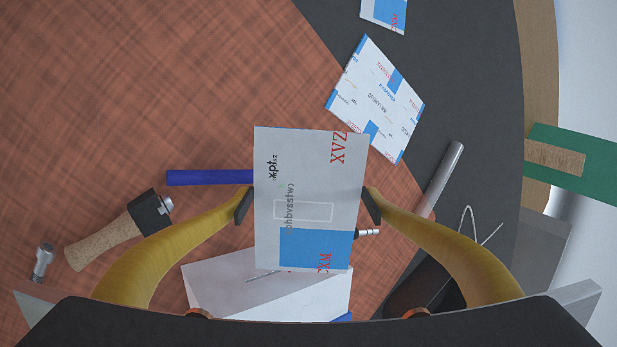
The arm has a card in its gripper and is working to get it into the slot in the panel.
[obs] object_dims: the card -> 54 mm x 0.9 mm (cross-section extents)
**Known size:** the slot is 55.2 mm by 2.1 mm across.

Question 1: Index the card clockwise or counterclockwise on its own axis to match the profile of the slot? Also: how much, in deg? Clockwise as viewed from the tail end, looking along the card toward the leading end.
34° counterclockwise
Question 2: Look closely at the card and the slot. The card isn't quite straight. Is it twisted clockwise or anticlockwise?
clockwise
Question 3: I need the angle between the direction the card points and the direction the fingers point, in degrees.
80
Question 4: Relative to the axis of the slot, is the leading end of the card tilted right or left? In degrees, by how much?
2° left
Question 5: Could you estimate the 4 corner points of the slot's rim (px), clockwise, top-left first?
(245, 280), (320, 254), (322, 256), (246, 282)
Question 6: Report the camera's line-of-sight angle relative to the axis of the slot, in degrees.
54
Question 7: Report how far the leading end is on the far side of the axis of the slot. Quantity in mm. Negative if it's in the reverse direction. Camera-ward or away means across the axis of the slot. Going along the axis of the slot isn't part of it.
-8.2
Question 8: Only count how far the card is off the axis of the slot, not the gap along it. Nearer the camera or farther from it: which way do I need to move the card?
Farther from it.
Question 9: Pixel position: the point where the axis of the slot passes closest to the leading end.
(285, 263)
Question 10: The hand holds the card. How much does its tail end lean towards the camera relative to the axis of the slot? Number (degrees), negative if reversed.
7
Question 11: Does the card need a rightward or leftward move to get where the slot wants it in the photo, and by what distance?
Leftward, 9.2 mm
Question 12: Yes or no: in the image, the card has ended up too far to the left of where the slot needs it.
No
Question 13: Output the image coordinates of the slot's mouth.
(286, 268)
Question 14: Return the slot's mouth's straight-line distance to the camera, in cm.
19.2 cm
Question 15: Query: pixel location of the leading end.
(301, 271)
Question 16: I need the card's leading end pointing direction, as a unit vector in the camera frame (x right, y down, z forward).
[-0.07, 0.91, 0.41]
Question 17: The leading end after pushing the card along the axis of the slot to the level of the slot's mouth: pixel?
(301, 276)
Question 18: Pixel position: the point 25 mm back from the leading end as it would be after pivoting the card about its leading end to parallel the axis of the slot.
(301, 235)
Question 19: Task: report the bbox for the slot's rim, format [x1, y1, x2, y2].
[245, 254, 322, 282]
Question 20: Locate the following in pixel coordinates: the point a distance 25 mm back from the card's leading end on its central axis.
(303, 238)
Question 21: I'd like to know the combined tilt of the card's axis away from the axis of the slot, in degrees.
7
